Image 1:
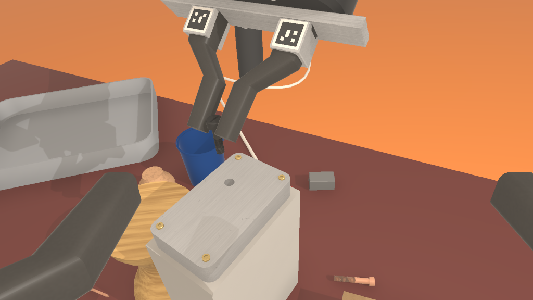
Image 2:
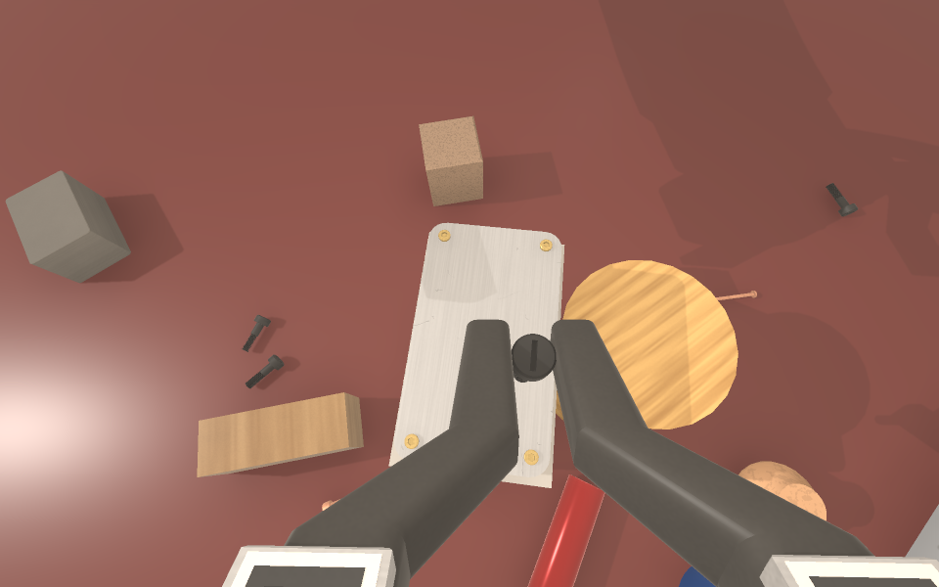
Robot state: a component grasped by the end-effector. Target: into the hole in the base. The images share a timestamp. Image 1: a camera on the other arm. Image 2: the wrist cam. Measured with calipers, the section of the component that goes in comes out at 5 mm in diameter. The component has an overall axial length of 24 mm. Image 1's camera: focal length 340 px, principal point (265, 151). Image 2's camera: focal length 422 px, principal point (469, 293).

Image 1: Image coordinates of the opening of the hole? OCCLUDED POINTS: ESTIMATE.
(229, 182)
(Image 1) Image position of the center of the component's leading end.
(220, 151)
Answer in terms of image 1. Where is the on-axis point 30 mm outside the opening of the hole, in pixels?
(223, 145)
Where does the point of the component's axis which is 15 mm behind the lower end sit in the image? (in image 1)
(216, 131)
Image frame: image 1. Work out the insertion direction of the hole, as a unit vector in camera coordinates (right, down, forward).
[0.05, 0.76, 0.65]
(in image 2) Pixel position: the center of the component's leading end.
(522, 373)
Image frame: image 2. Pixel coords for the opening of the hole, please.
(503, 380)
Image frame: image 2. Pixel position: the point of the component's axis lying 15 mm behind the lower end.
(529, 362)
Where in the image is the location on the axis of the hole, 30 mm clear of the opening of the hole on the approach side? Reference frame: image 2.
(508, 363)
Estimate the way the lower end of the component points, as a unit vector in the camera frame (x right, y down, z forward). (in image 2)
[0.02, 0.34, 0.94]
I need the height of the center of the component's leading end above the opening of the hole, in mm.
23 mm
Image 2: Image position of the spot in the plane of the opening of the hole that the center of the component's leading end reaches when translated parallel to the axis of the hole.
(516, 384)
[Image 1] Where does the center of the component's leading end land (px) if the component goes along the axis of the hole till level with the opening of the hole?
(225, 179)
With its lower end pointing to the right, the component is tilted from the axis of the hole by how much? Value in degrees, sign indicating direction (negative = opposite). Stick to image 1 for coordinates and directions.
+0.7
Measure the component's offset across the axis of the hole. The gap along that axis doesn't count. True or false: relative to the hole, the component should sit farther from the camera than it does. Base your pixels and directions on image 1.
False
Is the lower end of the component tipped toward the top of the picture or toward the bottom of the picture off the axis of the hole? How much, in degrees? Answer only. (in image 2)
0.0°
